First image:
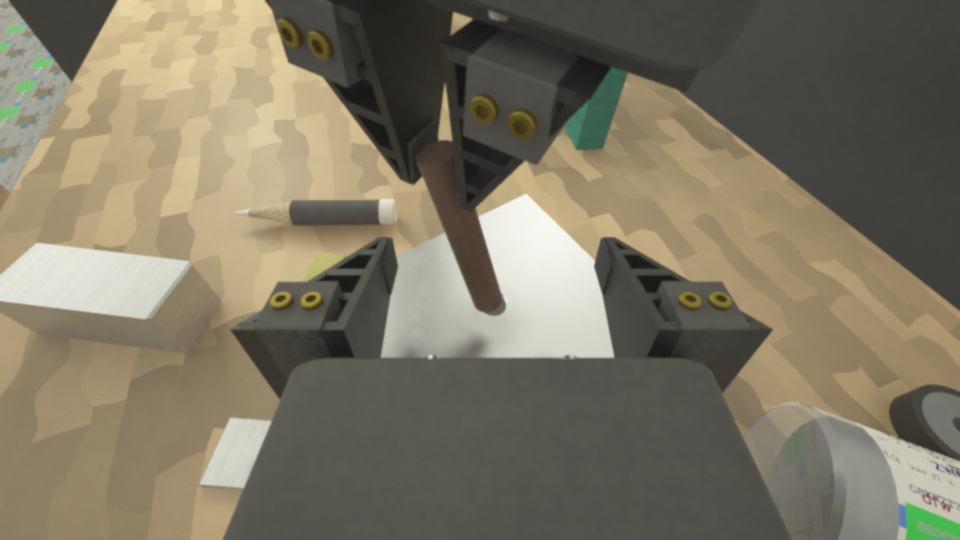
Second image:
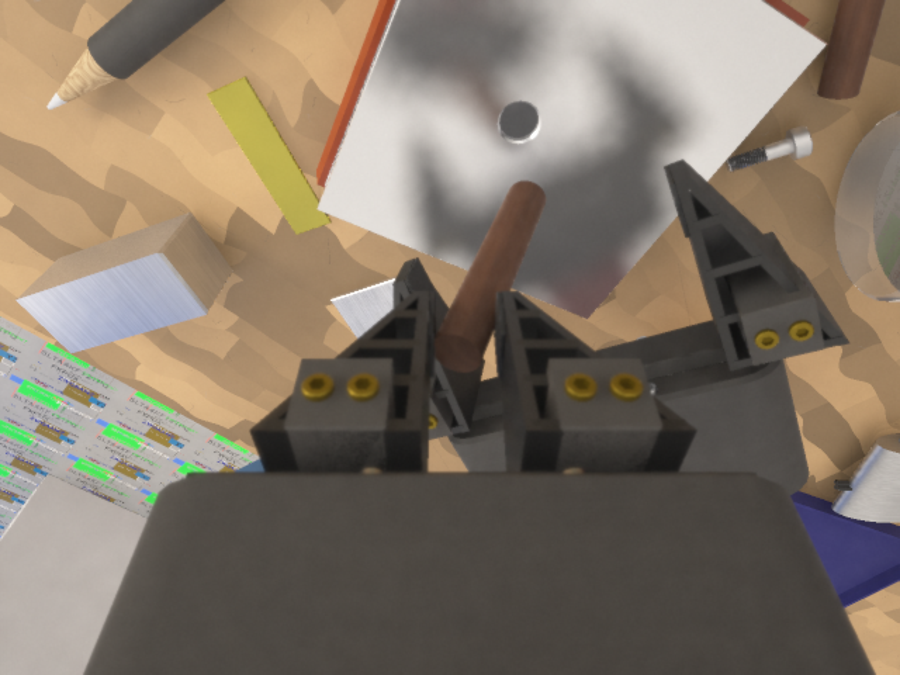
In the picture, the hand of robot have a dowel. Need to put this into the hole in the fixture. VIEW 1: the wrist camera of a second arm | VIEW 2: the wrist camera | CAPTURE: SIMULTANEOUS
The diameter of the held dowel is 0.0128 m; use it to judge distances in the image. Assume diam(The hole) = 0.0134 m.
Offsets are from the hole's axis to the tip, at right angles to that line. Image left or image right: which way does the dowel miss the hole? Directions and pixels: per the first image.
Image left
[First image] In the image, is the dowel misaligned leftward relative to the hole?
Yes
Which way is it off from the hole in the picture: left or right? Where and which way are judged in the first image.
Left
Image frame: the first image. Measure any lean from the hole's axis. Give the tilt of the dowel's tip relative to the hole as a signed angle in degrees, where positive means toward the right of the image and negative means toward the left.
+19°
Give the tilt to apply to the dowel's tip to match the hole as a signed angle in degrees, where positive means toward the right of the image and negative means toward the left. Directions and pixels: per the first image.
-19°
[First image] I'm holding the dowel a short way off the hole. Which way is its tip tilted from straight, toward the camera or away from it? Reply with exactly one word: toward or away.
toward
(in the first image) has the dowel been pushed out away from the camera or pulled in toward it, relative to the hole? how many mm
pulled in toward the camera, 14.1 mm
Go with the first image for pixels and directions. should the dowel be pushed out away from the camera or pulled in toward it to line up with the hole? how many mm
pushed out away from the camera, 14.1 mm
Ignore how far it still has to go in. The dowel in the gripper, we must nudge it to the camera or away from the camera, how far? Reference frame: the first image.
Away from the camera, 14.1 mm.
